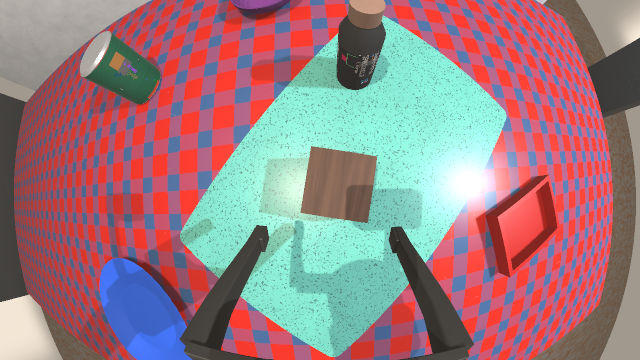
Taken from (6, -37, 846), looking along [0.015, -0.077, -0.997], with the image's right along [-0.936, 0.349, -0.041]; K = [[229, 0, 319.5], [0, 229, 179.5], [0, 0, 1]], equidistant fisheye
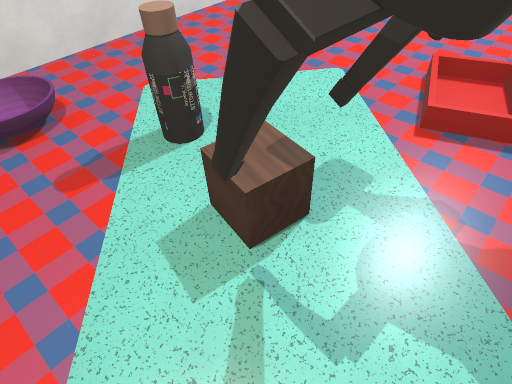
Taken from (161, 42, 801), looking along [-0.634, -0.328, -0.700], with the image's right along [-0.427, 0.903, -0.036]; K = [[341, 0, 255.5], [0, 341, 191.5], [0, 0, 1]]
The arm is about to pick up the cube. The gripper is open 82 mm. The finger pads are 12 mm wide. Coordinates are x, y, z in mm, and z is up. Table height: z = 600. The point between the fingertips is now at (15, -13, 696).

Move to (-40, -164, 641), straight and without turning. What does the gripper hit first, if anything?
The bottle

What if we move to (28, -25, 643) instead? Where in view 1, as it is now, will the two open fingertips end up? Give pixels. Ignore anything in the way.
(265, 215) and (356, 216)

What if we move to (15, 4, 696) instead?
(277, 254) and (396, 254)

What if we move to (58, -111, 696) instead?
(182, 128) and (279, 122)

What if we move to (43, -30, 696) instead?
(224, 221) and (341, 225)
